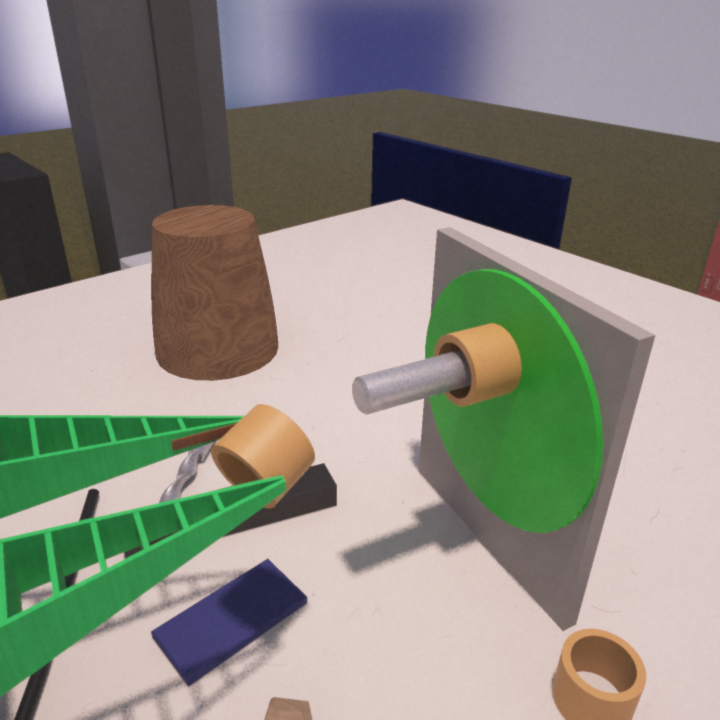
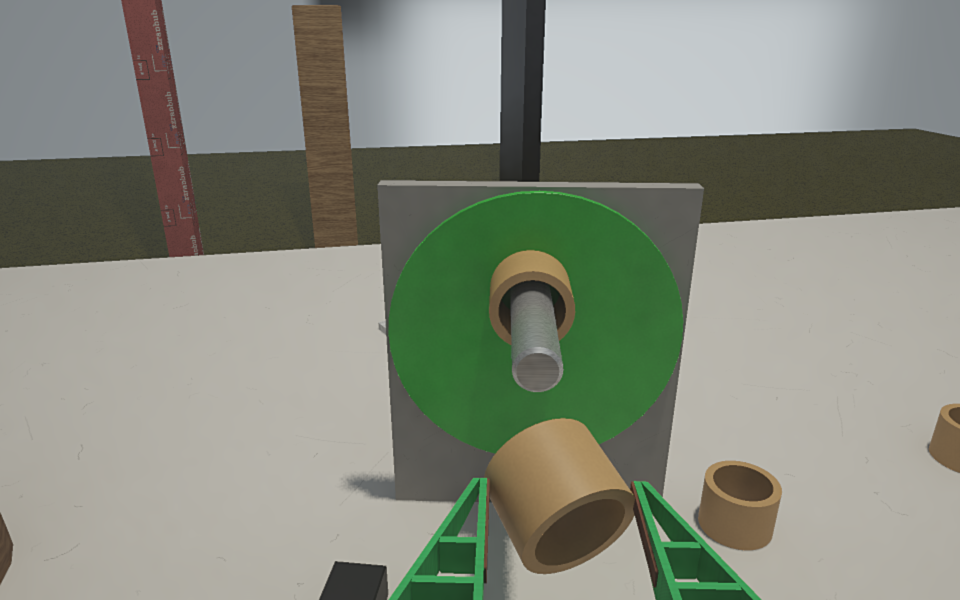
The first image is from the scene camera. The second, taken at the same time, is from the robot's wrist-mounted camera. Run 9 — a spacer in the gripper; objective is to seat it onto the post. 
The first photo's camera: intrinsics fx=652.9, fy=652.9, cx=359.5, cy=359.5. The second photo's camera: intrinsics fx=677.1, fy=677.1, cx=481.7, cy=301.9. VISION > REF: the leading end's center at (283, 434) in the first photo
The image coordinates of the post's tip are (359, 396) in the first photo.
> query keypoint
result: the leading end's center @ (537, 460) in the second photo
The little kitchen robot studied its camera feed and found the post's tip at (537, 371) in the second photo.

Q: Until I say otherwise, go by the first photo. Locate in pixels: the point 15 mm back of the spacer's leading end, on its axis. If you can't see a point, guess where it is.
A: (254, 464)
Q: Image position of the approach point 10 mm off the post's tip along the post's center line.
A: (333, 403)
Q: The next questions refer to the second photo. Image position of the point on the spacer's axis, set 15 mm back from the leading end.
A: (567, 511)
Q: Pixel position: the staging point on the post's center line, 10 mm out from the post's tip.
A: (539, 390)
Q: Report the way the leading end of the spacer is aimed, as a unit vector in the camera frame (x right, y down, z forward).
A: [-0.39, -0.59, 0.71]
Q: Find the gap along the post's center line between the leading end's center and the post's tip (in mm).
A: 28.6
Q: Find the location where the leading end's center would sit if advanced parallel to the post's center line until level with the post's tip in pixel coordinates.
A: (532, 398)
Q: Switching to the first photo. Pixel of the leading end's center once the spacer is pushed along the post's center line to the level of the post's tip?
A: (357, 414)
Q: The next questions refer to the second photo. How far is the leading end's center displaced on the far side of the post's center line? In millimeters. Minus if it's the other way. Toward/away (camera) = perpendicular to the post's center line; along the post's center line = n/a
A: 8.1
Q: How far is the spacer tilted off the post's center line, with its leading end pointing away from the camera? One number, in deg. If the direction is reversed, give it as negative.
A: -19
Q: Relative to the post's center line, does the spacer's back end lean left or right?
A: right
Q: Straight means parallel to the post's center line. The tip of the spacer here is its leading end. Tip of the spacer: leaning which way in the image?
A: Left
